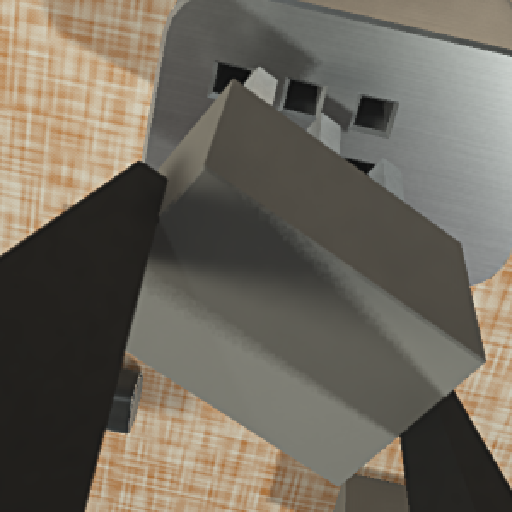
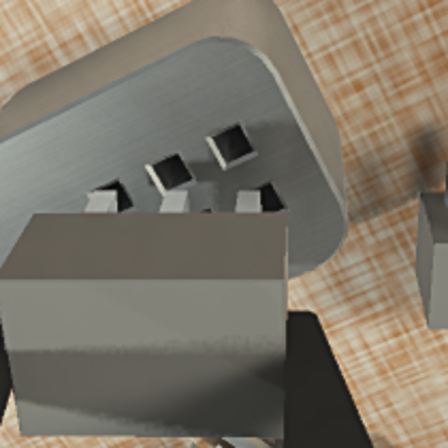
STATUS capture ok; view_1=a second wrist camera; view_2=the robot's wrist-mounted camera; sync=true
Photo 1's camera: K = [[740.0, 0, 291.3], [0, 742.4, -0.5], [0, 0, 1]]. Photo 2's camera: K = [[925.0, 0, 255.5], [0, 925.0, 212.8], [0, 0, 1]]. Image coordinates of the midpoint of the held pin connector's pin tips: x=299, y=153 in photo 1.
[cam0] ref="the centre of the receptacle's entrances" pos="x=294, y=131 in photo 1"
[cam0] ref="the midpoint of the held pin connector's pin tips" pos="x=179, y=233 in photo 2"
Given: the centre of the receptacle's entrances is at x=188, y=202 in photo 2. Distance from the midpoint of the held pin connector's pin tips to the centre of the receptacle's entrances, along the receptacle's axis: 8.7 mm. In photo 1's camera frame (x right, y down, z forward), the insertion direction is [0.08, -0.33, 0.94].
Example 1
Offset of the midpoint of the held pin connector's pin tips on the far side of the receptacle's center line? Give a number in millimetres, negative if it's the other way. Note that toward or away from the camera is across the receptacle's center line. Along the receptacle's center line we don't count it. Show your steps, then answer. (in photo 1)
Photo 1: leading end at x=299, y=153, receptacle at x=294, y=131
Photo 2: leading end at x=179, y=233, receptacle at x=188, y=202
Let g be the gap along the axis, d the offset away from photo 1's camera, and s the offset to the right in photo 1
s ≈ 1.3 mm
In photo 1 it looks 3.3 mm out along the axis: 0.5 g + 0.87 d - 0.01 s = 3.3
In photo 2 it looks 5.4 mm out along the axis: 0.44 g - 0.61 d + 0.67 s = 5.4
Solving: g = 8.7 mm, d = -1.2 mm
So: -1.2
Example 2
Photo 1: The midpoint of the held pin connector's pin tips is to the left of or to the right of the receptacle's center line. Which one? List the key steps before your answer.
Leading end at x=299, y=153, receptacle at x=294, y=131
Gap along the axis ≈ 8.7 mm
Pushed straight in, it lands at x=303, y=126
Its miss has a component of 7.8 px to the right
Scale that way ≈ 6.01 px/mm
Offset = 7.8 / 6.01 = 1.3 mm
So: Right
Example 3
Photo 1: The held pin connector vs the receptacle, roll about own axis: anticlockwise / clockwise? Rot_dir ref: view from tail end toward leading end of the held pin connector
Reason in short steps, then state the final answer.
Across its leading end, its midline runs from x=228, y=102 to x=368, y=203
Matched to the receptacle, that would run from x=213, y=133 to x=386, y=173
So it's rolled about 25° clockwise
So: Clockwise
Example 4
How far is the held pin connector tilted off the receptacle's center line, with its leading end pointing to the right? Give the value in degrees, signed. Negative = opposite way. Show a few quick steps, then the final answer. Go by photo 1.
Leading end at x=299, y=153
30 mm back along its center line: x=282, y=289
If it were straight, that would be at x=282, y=289
The difference has a component of 0.0 px to the left
At about 8.56 px/mm, that's 0.0 / 8.56 = 0.0 mm
Its tail end leans asin(0.0 / 30) = 0° that way
So: 0
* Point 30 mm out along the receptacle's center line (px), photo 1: x=277, y=247
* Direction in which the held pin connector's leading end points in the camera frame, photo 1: [0.08, -0.33, 0.94]
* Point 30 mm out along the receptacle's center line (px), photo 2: x=165, y=288
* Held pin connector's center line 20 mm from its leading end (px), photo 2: x=163, y=293
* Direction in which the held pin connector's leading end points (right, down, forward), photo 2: [0.05, -0.43, 0.90]
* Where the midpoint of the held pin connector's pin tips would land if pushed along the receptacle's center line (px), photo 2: x=185, y=211
